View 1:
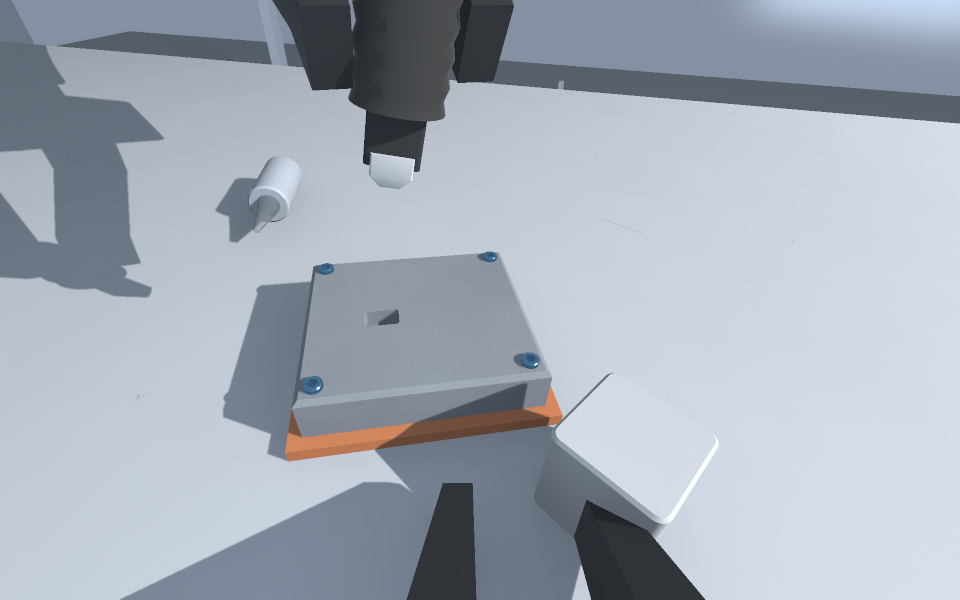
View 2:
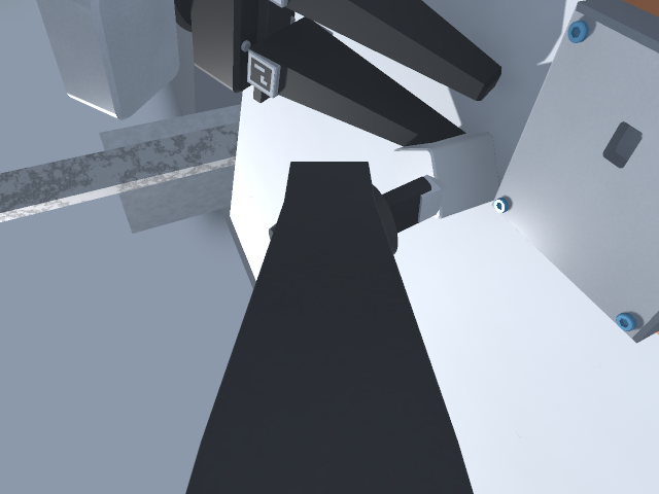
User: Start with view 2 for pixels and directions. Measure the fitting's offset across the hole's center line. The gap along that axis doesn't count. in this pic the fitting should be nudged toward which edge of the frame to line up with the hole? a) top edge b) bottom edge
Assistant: b

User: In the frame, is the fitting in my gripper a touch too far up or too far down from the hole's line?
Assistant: up

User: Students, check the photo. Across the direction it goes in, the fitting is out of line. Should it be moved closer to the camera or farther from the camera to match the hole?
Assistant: Closer

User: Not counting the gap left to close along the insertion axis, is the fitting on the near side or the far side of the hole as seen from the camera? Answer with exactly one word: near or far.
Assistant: far

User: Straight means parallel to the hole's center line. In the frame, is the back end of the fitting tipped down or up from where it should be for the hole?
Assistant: down

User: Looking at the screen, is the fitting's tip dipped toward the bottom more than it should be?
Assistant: No

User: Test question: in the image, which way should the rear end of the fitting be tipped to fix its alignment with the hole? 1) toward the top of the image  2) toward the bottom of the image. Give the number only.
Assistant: 1

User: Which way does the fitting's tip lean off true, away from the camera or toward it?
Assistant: Toward

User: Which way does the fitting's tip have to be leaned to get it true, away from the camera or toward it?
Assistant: Away

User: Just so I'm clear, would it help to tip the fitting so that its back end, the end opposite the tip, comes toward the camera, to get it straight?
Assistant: Yes

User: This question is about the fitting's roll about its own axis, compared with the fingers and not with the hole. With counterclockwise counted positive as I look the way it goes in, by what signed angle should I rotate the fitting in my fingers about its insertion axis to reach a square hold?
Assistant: 11°

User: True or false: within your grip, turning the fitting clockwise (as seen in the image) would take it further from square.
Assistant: True

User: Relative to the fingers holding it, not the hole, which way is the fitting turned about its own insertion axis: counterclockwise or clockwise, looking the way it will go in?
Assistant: Clockwise
